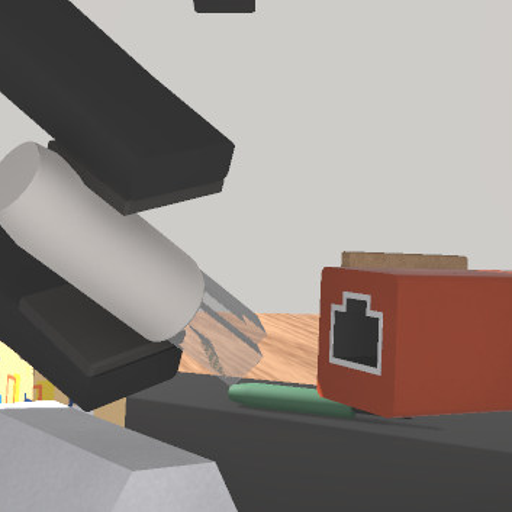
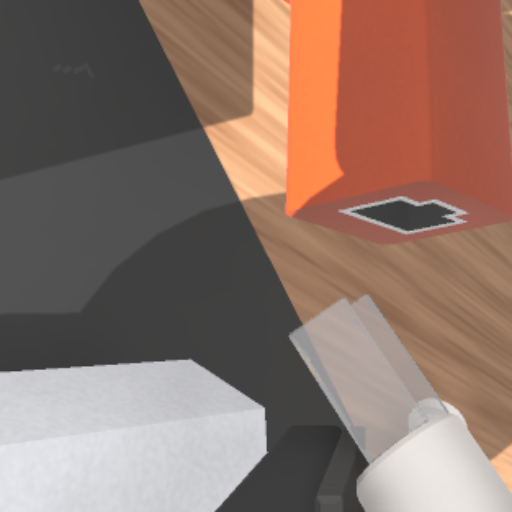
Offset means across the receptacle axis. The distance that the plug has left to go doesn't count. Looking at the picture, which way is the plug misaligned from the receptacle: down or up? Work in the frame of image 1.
Down
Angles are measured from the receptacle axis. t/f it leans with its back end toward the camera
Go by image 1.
true
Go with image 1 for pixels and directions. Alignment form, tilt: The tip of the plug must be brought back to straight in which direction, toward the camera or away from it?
The tip must be brought back 17° toward the camera.
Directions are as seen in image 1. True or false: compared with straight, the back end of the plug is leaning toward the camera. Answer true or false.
true
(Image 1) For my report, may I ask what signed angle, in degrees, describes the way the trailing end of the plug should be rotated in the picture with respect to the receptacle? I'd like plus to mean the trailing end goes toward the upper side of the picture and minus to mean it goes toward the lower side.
-29°
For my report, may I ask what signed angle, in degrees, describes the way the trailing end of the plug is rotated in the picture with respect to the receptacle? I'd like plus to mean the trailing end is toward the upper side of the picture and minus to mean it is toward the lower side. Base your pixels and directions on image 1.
+29°
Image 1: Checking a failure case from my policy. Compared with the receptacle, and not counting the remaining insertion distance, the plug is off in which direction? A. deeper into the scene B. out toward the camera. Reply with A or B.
A
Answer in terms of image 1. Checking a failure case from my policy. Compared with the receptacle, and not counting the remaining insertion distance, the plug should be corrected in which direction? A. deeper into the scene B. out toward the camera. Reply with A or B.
B
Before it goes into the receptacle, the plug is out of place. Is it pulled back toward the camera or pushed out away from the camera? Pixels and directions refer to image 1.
Pushed out
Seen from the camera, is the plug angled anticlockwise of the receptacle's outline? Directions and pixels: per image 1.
No
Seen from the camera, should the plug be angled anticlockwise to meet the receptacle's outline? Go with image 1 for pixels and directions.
Yes
